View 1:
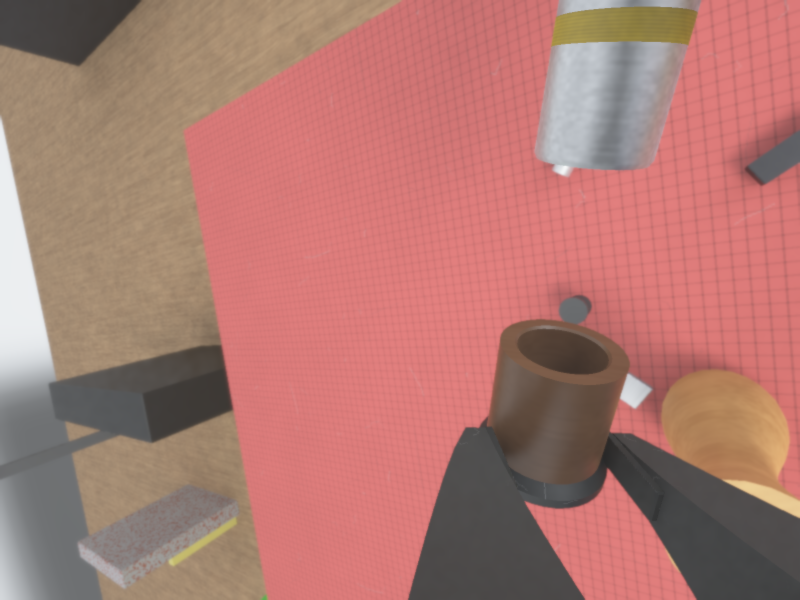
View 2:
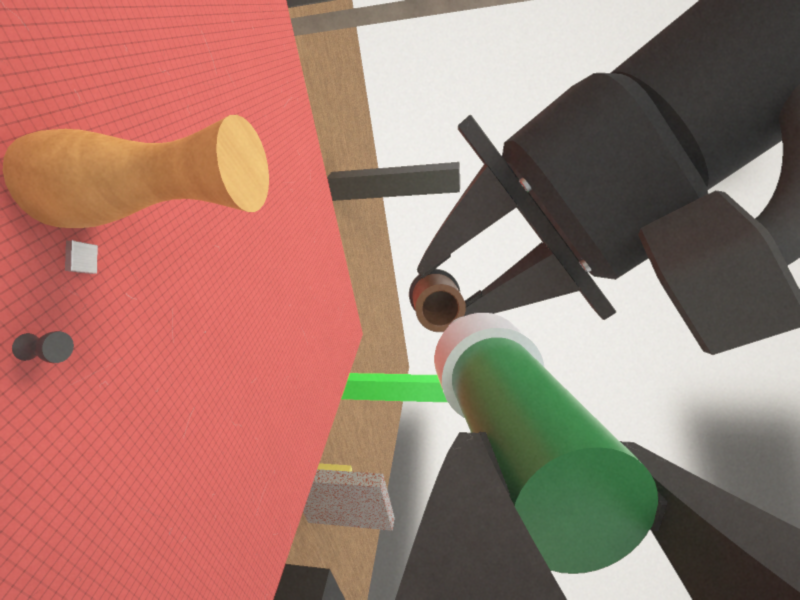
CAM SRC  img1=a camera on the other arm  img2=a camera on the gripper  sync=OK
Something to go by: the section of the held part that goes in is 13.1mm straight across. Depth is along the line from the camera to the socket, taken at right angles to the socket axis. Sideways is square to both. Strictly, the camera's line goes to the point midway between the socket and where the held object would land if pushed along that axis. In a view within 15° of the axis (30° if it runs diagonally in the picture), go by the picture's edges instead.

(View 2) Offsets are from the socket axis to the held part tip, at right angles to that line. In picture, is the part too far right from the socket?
Yes

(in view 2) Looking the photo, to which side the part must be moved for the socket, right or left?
Left

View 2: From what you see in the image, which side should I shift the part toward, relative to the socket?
The left

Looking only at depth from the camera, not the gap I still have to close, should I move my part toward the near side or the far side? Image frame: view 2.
Toward the near side.

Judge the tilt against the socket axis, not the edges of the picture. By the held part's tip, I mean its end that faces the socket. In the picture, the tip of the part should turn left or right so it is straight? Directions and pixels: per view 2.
right
